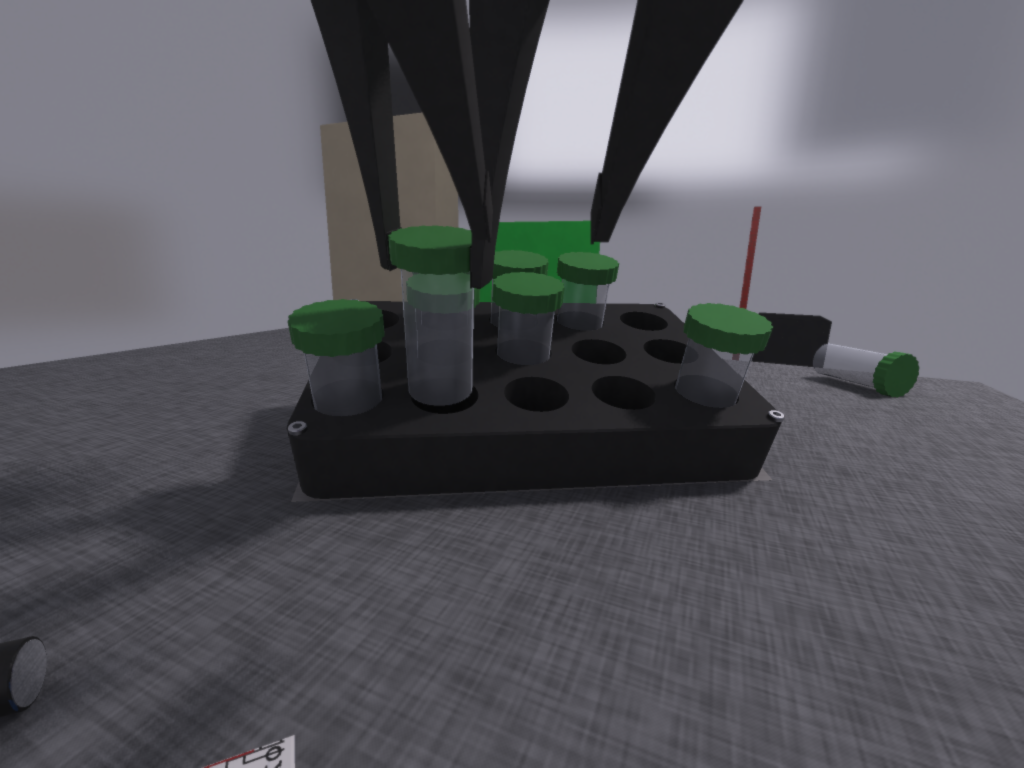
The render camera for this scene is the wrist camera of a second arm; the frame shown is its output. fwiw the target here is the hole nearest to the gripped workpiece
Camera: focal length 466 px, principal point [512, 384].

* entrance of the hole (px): [444, 394]
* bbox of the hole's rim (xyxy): [410, 377, 478, 413]
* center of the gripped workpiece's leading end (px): [440, 389]
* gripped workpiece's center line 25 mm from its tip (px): [439, 338]
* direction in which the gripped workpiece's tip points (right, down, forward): [-0.06, 0.86, 0.52]
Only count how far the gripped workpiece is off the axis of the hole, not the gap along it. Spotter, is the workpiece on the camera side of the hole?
No
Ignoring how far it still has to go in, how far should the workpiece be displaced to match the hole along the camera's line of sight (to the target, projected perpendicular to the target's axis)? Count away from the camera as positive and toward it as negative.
-2.2 mm
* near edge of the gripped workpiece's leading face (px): [440, 405]
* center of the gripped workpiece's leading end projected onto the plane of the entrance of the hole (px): [440, 392]
